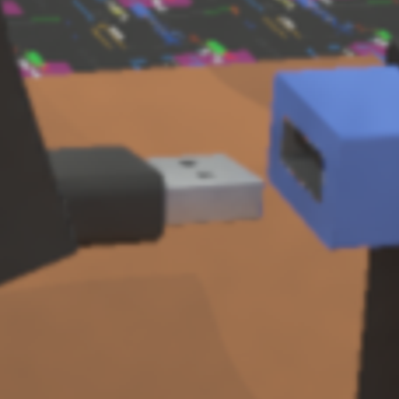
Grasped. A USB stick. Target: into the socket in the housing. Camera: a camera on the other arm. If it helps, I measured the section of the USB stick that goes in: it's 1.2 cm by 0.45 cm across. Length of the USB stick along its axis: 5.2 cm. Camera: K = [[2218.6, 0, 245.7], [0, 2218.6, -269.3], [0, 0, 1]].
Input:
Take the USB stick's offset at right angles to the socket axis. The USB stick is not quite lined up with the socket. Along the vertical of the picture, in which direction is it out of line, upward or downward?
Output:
Downward

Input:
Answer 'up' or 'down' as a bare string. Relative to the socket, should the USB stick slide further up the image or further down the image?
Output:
up

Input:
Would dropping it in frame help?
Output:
No

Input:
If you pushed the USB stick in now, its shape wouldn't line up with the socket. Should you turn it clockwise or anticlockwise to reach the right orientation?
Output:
Turn it clockwise.

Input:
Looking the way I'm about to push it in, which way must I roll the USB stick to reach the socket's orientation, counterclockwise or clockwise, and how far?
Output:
Clockwise, 8°.

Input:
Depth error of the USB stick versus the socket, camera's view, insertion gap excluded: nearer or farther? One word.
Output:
farther

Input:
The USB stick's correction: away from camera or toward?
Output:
Toward the camera.

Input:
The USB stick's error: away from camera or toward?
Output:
Away from the camera.
